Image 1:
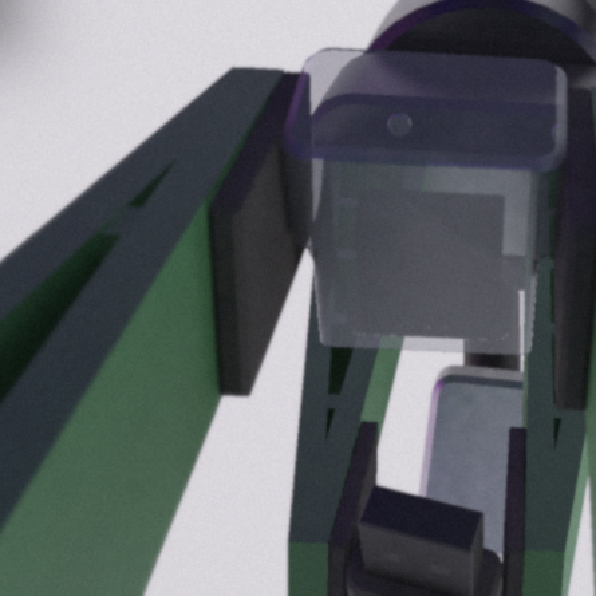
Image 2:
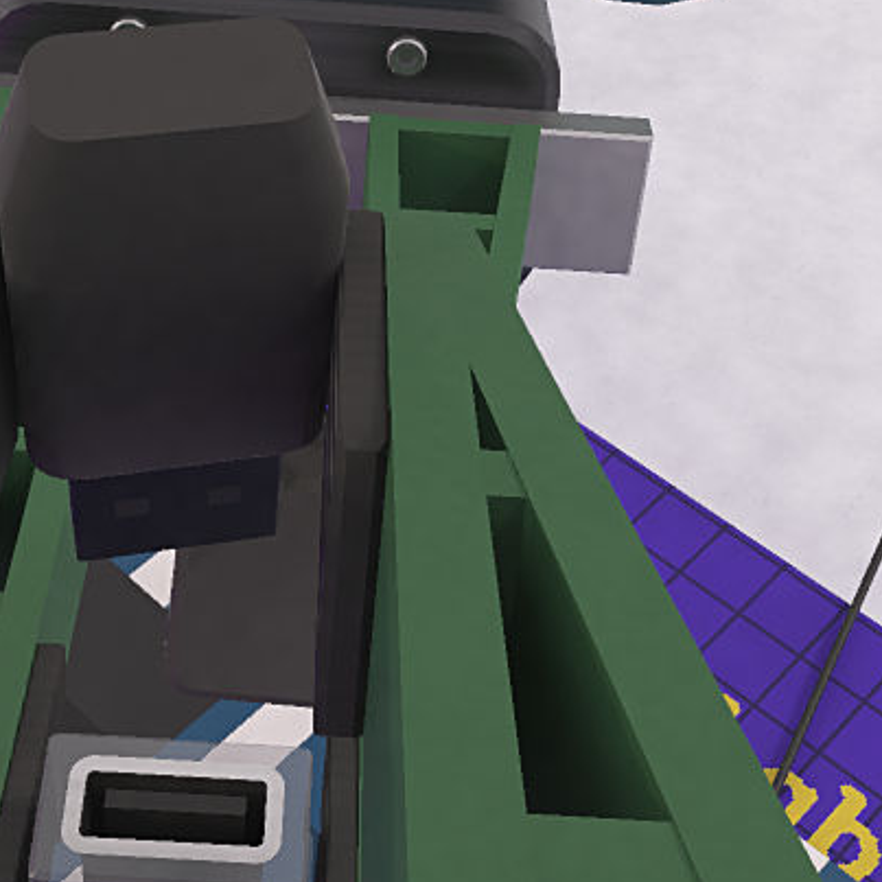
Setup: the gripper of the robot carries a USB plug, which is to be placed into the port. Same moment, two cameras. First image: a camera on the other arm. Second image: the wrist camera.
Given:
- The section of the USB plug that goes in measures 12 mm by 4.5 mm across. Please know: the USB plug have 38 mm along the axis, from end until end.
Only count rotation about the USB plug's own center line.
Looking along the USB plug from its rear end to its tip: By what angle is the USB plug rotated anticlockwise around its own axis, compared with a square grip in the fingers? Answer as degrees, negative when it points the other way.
13
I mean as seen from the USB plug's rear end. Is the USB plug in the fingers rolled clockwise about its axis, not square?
No
